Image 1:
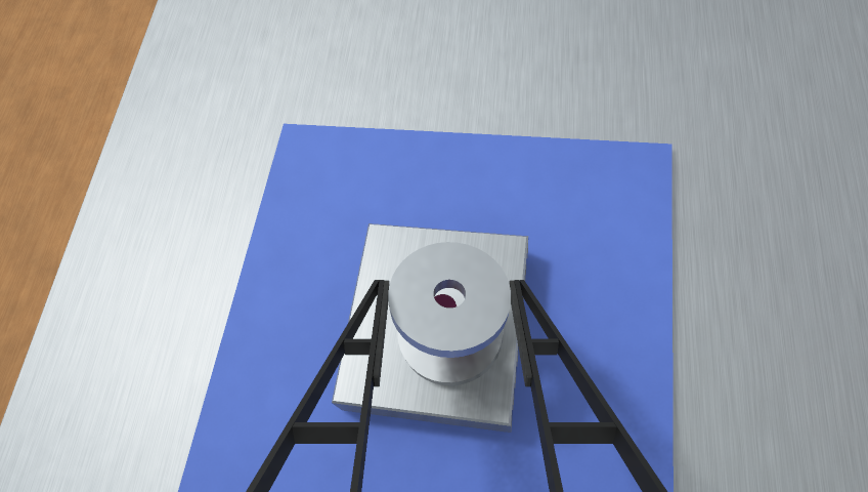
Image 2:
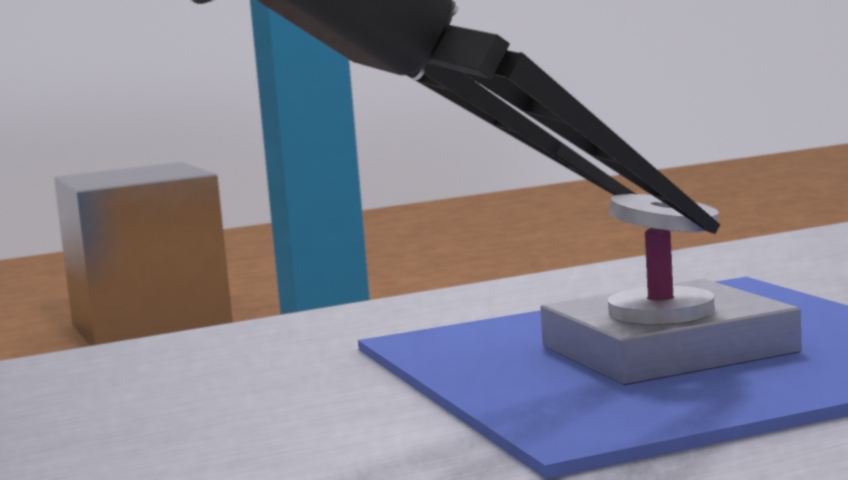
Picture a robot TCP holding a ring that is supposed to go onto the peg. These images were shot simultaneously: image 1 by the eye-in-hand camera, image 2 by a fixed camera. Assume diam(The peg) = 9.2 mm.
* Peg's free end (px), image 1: (442, 306)
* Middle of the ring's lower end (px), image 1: (449, 301)
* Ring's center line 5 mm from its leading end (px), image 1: (449, 294)
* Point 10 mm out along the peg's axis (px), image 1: (438, 295)
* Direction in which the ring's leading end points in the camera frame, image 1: [0.00, 0.53, 0.85]
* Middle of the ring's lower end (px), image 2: (662, 220)
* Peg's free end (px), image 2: (657, 229)
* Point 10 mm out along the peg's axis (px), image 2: (656, 201)
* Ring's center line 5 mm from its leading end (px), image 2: (664, 206)
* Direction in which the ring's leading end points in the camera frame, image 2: [-0.10, 0.97, 0.21]
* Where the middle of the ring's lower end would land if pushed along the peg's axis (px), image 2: (662, 229)
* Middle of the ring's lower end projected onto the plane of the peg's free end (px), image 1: (450, 305)

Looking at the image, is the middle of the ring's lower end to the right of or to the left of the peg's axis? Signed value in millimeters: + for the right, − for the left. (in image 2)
1.9

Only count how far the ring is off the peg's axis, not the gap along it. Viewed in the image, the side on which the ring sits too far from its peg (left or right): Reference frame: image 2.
Right

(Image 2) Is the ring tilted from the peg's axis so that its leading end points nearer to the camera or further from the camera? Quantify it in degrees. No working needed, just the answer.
0.5° further

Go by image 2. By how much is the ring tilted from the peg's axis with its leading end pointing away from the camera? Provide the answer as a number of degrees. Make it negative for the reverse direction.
0.5

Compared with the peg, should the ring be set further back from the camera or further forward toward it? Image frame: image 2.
Further back

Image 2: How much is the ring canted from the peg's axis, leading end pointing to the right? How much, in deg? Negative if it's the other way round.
-10.5

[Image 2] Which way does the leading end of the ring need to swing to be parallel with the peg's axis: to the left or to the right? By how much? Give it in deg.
10.5° right
